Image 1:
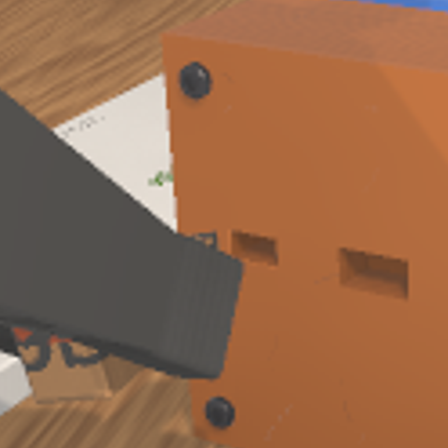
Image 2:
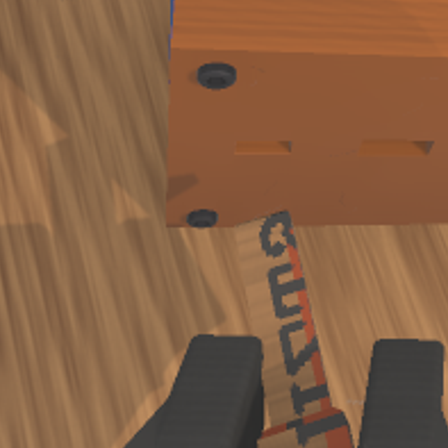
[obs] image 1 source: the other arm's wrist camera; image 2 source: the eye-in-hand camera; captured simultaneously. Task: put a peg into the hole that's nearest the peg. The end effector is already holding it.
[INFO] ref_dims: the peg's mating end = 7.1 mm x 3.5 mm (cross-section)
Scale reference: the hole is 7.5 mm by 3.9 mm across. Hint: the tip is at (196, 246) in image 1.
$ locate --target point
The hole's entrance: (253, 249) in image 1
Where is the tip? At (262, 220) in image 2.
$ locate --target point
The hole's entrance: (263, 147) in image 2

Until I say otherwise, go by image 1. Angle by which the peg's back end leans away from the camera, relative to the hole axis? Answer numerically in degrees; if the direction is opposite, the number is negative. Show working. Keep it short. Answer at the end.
If it were straight, the peg would be seen about 43° from end-on
It's seen about 32° from end-on
Its back end leans 43 - 32 = 11° closer to the camera, so its tip points farther from the camera
Answer: -11

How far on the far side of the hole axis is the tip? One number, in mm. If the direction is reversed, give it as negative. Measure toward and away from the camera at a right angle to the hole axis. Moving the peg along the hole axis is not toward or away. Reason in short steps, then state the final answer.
Image 1: tip at (196, 246), hole at (253, 249)
Image 2: tip at (262, 220), hole at (263, 147)
Let g be the gap along the axis, d the offset away from image 1's camera, and s the offset downward in image 1
s ≈ -3.9 mm
In image 1 it looks 6.2 mm out along the axis: 0.66 g + 0.76 d + 0.01 s = 6.2
In image 2 it looks 0.2 mm across the axis (right is positive): -0.88 d + 0.48 s = 0.2
Solving: g = 12.2 mm, d = -2.4 mm
Answer: -2.4

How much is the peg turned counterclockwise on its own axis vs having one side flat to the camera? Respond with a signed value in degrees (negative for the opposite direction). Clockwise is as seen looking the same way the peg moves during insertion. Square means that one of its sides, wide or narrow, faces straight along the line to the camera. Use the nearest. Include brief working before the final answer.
Across its tip, its midline runs from (192, 233) to (199, 259)
Square to the camera, that would run from (187, 236) to (205, 257)
So it's rolled about 28° clockwise
Answer: -28

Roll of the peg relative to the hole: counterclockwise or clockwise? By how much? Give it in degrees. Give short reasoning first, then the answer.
Across its tip, its midline runs from (192, 233) to (199, 259)
Matched to the hole, that would run from (195, 233) to (197, 259)
So it's rolled about 13° counterclockwise
Answer: 13° counterclockwise

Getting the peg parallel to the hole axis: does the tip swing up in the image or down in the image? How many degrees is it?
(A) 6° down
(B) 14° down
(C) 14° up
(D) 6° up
A

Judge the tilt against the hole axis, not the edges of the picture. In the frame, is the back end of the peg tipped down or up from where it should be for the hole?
down

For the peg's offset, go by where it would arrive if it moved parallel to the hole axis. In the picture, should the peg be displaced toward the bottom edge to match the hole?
Yes
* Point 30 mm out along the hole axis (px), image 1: (113, 329)
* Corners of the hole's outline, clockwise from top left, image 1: (229, 230), (275, 239), (277, 267), (231, 257)
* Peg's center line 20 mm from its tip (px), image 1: (126, 305)
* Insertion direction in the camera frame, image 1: [0.50, -0.40, 0.77]
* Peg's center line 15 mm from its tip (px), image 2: (285, 334)
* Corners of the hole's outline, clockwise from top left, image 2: (236, 141), (291, 141), (288, 153), (234, 152)
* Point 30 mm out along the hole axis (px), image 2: (256, 371)
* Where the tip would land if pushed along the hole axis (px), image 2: (265, 133)
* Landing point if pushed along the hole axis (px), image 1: (250, 216)

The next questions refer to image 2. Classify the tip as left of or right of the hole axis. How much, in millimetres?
0.2 mm right
